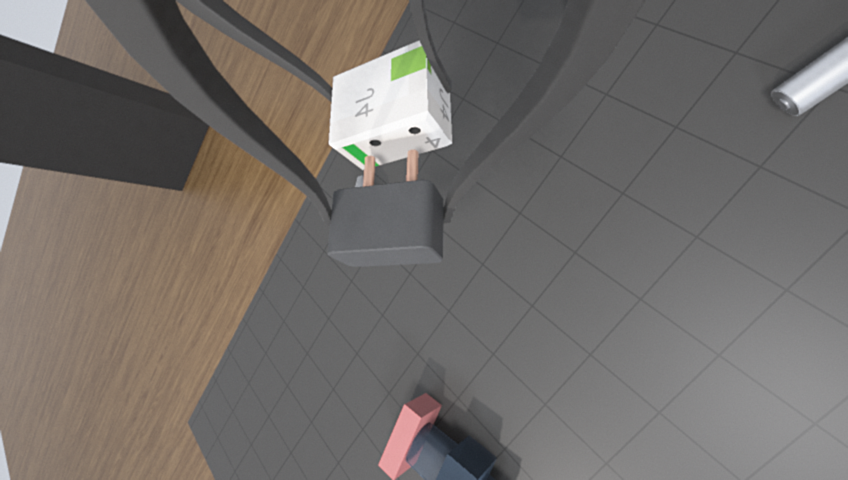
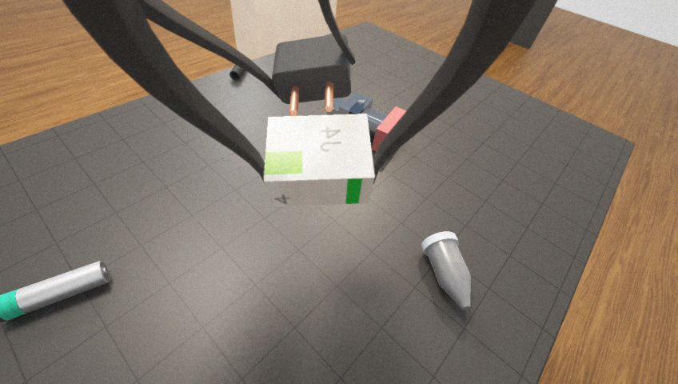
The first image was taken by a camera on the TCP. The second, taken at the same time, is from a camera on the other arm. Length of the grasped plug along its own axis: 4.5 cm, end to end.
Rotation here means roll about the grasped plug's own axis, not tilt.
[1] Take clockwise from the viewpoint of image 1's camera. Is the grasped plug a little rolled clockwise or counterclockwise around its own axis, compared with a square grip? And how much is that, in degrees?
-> counterclockwise, 21°
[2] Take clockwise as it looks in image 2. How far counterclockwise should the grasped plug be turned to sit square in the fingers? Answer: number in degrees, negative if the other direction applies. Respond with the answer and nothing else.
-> +21
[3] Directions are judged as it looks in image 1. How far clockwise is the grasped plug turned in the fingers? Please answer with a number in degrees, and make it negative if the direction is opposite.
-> -21
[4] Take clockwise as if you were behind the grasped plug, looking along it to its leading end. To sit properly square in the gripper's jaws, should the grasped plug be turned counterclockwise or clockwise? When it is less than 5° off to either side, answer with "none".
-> clockwise
